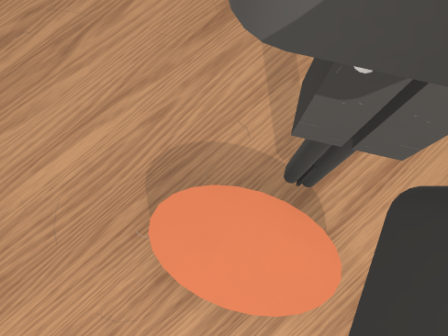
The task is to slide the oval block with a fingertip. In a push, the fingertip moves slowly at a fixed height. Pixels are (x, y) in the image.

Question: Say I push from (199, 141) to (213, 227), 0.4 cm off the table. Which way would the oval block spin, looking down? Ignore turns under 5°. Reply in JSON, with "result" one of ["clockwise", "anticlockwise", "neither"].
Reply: {"result": "anticlockwise"}
